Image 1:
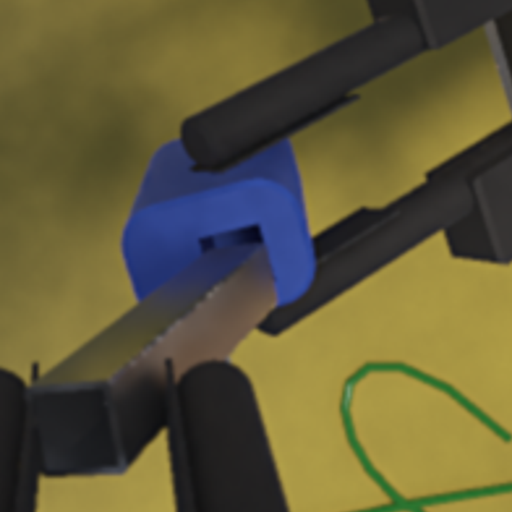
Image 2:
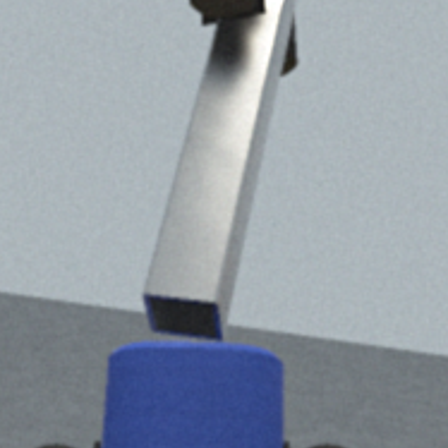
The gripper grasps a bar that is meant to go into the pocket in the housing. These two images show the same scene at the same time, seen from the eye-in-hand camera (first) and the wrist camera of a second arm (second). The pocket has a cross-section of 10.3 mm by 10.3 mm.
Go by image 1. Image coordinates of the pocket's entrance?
[237, 260]

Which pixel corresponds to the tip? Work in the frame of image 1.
[241, 276]

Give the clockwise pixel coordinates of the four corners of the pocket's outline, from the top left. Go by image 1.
[197, 238], [259, 222], [276, 281], [215, 296]

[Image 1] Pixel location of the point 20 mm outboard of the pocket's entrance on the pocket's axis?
[235, 303]

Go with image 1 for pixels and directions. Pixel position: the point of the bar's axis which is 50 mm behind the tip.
[127, 381]

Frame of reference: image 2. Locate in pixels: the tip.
[183, 317]

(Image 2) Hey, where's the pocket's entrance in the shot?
[188, 366]

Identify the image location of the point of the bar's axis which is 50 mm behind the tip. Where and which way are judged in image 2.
[249, 46]

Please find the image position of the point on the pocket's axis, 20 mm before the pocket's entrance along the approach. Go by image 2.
[195, 222]

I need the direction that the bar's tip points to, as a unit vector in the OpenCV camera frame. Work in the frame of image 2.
[-0.20, 0.82, -0.53]

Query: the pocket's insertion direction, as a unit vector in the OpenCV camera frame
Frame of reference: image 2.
[-0.04, 0.94, -0.34]

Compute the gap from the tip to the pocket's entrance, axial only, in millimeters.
6 mm

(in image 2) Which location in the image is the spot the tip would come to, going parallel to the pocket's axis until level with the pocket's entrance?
[181, 364]

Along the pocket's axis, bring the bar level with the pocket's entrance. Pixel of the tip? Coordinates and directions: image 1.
[242, 263]

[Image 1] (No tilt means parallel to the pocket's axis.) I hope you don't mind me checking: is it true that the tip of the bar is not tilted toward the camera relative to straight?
Yes

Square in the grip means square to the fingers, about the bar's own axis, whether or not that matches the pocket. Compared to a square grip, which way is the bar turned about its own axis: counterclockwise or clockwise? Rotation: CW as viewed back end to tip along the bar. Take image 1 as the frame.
counterclockwise

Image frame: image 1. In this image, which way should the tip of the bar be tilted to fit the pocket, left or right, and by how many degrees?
Left, 14.9 degrees

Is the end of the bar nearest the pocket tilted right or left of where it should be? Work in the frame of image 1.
right
